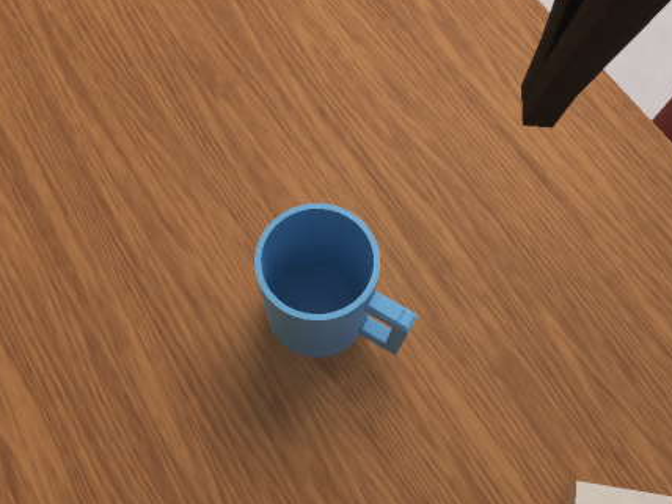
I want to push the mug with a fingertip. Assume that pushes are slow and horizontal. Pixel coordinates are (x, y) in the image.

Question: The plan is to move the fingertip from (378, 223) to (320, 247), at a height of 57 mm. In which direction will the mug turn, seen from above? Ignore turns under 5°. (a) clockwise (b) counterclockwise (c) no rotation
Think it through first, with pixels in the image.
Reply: In the image, it goes mostly left.
The center of mass is at (326, 294). Projected to the push's height, it's at (326, 285).
The push's line passes above the center of mass.
Pushing left, above the center of mass, turns it counterclockwise.
Answer: b
